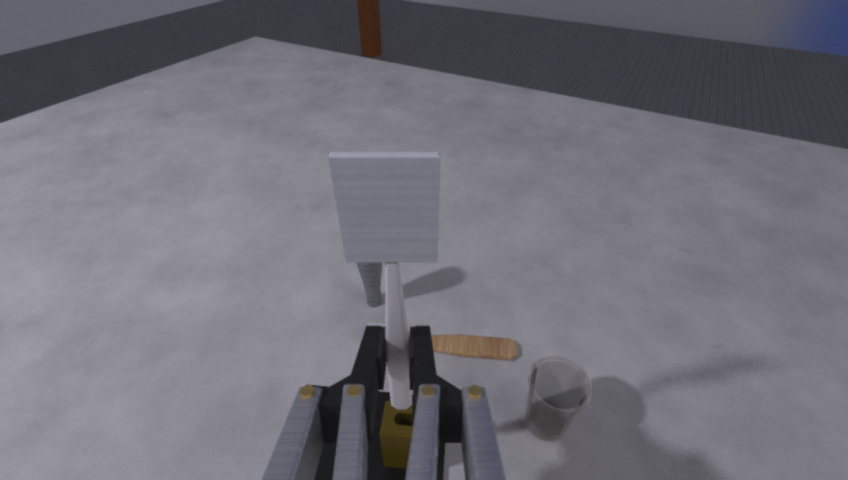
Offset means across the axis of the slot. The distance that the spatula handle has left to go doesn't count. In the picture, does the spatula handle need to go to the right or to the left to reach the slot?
It needs to go to the right.
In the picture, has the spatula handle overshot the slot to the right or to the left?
It has overshot to the left.
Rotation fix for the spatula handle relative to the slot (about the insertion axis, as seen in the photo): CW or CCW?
CW
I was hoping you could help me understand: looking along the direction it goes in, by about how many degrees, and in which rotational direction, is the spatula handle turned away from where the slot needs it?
6° counterclockwise
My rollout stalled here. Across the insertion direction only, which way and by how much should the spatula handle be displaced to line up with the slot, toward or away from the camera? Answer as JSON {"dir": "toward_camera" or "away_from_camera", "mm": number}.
{"dir": "away_from_camera", "mm": 1}
